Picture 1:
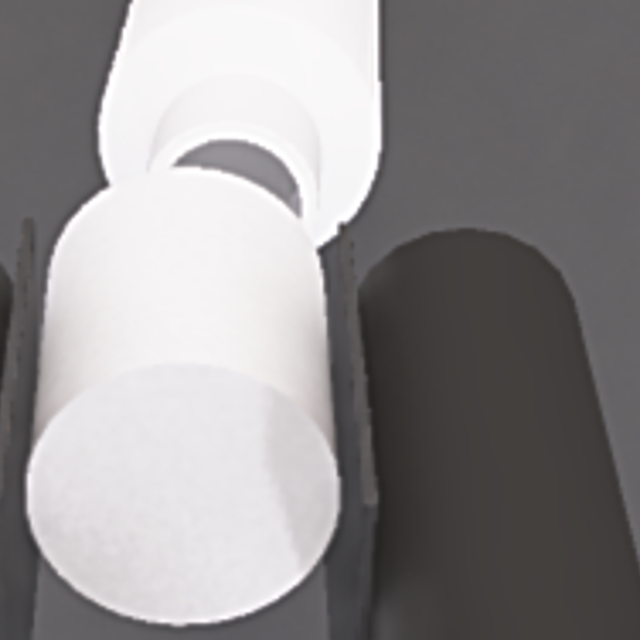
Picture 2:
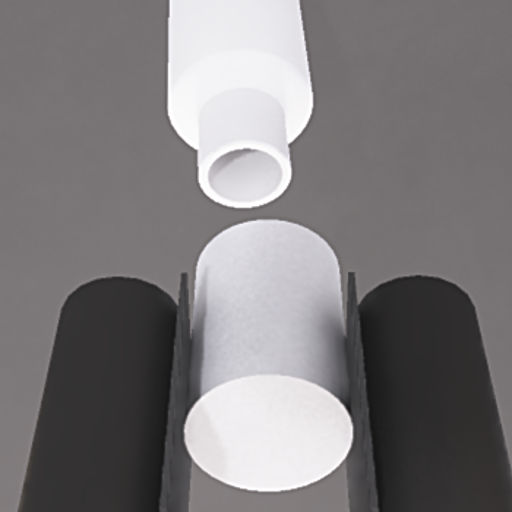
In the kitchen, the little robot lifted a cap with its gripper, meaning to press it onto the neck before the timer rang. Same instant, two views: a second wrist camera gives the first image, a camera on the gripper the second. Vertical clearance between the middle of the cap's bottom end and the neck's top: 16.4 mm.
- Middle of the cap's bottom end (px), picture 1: (185, 289)
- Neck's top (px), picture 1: (229, 206)
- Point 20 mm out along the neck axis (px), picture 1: (214, 320)
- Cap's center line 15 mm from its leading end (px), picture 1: (184, 413)
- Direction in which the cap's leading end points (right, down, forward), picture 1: [-0.01, -0.50, 0.87]
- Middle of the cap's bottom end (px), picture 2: (267, 273)
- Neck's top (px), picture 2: (245, 175)
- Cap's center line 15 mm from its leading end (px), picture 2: (268, 369)
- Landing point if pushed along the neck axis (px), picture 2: (260, 178)
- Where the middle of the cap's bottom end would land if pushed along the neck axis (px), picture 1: (200, 198)
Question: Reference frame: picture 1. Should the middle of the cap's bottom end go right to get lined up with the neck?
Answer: Yes
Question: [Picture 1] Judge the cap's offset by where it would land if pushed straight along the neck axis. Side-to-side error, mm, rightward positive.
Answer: -2.1 mm
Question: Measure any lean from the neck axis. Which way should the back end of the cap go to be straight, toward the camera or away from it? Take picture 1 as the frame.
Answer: Toward the camera, by 6°.
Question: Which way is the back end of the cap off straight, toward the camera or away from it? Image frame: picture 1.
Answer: Away from the camera, by 6°.
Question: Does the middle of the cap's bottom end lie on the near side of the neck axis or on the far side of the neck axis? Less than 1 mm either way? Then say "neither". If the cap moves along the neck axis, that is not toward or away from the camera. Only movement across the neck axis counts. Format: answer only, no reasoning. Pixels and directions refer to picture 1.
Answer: neither
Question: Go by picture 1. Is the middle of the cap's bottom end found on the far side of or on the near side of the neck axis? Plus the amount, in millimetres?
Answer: Near side, 0.3 mm
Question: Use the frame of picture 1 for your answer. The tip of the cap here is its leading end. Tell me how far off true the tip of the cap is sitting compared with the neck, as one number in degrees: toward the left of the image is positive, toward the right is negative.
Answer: 4°
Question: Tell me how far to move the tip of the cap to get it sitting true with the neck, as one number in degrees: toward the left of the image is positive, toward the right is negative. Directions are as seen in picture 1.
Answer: -4°
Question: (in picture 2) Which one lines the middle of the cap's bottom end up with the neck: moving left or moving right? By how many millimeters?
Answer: Left, 2.0 mm
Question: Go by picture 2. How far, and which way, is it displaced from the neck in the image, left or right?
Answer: 2.0 mm right
